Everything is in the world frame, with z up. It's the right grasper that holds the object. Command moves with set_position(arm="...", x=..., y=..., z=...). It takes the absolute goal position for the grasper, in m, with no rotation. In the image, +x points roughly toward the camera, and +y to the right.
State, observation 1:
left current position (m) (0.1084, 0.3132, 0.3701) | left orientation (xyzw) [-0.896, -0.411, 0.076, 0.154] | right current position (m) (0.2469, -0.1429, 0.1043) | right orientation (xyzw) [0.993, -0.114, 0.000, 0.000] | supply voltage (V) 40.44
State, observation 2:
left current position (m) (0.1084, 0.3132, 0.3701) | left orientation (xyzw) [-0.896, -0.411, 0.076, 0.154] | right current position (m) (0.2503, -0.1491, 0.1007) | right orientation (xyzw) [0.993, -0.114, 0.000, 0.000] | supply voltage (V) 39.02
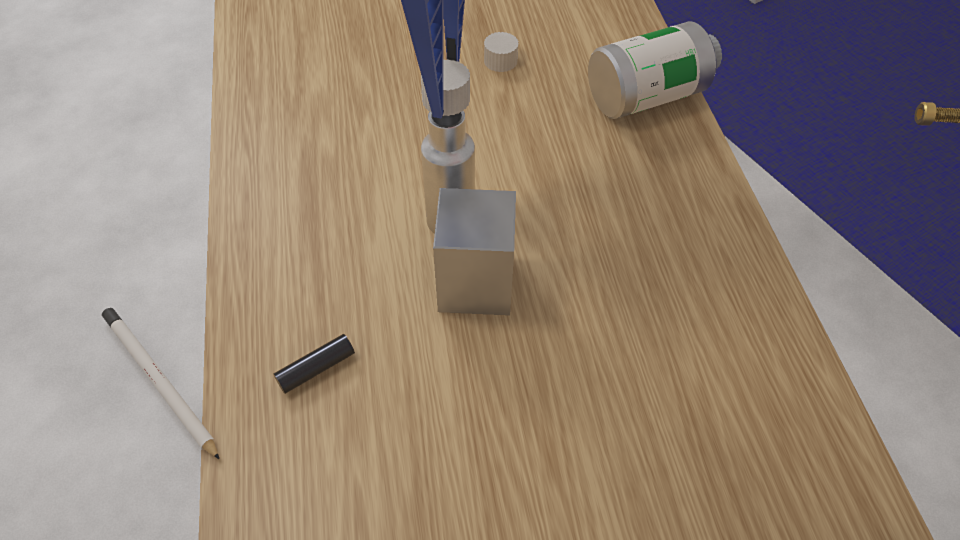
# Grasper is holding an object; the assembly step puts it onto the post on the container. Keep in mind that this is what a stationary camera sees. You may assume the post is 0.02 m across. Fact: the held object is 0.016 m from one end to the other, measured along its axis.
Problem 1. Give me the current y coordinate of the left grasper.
0.3132 m
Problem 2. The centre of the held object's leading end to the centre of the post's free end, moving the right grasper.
set_position(arm="right", x=0.2504, y=-0.1491, z=0.0901)
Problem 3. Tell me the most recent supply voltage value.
39.02 V
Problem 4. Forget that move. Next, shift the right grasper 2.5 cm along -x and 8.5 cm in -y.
set_position(arm="right", x=0.2253, y=-0.2341, z=0.1007)
